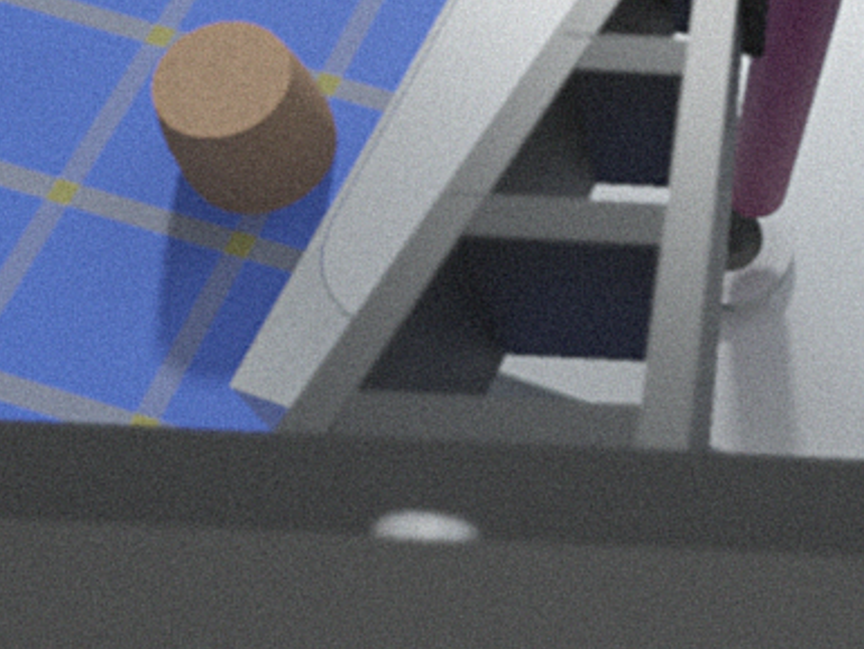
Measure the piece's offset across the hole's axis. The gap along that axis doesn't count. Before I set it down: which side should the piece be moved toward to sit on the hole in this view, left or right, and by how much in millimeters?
Left, 3 millimeters
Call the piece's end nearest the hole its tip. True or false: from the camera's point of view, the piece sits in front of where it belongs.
False
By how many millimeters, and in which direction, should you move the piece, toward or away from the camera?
3 mm toward the camera
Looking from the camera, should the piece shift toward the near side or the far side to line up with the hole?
Near side
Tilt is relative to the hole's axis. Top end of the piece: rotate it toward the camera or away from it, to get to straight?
Away
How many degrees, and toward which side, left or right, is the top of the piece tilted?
3 degrees, right
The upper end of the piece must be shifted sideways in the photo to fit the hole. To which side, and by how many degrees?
Left, 3°
